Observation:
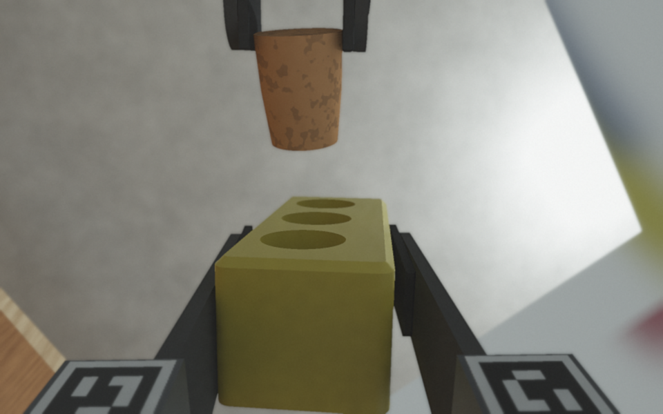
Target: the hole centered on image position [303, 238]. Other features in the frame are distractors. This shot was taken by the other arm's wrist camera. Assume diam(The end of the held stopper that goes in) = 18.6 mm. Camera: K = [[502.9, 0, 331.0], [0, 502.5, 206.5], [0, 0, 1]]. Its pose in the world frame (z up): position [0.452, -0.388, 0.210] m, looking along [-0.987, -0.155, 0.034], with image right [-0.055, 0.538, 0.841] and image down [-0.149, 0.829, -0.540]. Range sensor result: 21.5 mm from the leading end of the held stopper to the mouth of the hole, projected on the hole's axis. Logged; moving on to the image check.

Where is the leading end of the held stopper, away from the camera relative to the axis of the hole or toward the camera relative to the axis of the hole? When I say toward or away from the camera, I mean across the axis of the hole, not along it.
away
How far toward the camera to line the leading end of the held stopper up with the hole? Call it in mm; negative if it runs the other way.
10.5
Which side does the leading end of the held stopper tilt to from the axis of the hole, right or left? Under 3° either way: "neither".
right
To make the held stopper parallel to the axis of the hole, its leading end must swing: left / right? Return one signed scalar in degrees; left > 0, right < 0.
4
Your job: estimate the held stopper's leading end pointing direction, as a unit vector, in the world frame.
[-0.54, 0.71, -0.45]
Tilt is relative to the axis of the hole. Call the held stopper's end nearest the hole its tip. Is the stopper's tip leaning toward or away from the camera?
It's leaning away from the camera.
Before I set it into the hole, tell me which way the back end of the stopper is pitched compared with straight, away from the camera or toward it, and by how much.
Toward the camera by 14°
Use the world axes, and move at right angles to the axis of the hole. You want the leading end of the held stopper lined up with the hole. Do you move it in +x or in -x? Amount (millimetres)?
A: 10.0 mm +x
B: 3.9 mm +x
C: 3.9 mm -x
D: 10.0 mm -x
A
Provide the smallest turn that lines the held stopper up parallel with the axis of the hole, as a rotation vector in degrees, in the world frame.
[-2, -9, -12]
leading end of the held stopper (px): [304, 141]
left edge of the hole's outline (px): [260, 238]
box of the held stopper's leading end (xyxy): [271, 132, 337, 151]
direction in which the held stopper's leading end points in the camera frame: [0.04, 0.91, 0.41]
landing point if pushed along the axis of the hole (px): [304, 229]
